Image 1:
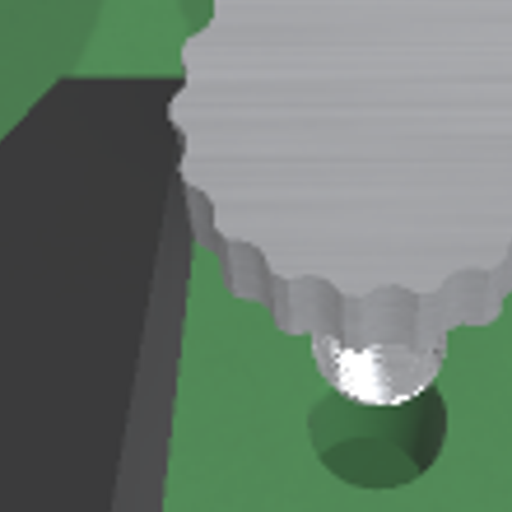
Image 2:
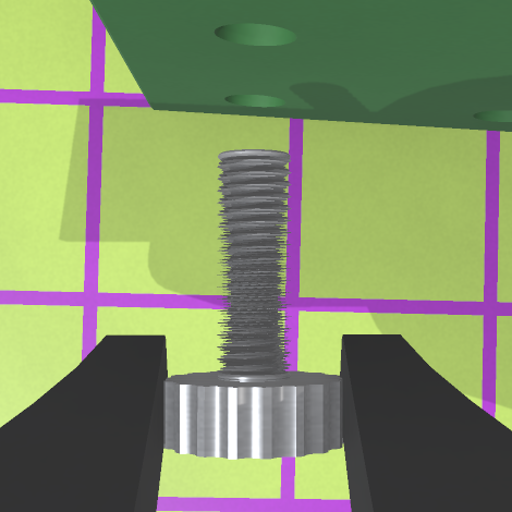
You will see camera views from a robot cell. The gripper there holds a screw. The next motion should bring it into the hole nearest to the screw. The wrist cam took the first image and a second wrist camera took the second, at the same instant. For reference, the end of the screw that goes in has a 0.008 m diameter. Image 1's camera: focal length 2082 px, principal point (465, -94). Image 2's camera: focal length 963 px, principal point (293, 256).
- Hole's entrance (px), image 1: (377, 420)
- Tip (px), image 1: (380, 342)
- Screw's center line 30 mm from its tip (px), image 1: (380, 106)
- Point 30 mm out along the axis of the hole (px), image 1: (409, 227)
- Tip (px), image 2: (254, 154)
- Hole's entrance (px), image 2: (255, 35)
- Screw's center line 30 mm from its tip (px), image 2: (254, 437)
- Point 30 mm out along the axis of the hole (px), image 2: (239, 317)
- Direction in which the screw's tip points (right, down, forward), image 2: [0.00, -1.00, 0.03]
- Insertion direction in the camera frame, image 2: [0.05, -1.00, 0.04]
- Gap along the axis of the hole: 12.6 mm
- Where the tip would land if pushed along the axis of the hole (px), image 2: (260, 36)
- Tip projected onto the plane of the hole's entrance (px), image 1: (369, 414)
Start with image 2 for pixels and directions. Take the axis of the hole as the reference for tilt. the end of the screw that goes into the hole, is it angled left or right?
left
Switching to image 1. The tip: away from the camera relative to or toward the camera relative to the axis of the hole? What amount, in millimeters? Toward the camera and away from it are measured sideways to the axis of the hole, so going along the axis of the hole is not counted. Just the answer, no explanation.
Away, 0.3 mm
